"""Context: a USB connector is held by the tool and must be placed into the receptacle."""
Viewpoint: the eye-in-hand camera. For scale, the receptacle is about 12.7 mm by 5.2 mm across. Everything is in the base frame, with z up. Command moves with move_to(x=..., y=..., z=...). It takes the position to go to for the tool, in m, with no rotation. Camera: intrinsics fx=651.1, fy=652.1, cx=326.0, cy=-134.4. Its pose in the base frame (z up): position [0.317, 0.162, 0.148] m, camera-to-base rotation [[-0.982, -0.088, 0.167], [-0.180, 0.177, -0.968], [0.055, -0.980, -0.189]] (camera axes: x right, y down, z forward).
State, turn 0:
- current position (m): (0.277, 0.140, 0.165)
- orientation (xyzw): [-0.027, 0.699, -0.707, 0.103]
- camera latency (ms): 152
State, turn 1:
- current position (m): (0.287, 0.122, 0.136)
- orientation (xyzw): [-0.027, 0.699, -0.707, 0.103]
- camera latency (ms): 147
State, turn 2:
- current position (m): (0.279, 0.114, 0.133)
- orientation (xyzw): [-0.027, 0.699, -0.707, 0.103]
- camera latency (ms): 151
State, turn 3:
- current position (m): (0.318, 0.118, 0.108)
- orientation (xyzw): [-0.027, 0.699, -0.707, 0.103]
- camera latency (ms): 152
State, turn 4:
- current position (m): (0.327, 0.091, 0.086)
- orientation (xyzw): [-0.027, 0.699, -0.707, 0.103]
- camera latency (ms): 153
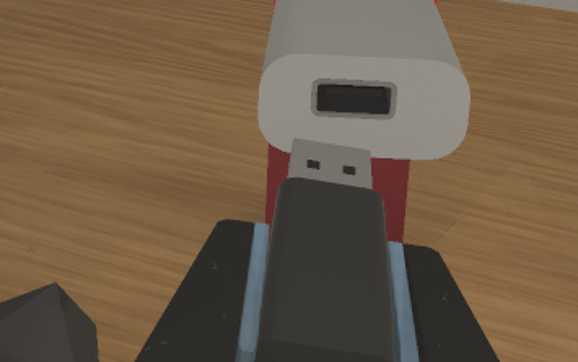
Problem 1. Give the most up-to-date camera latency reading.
153 ms
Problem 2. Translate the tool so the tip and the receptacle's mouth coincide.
move_to(x=0.325, y=0.079, z=0.089)
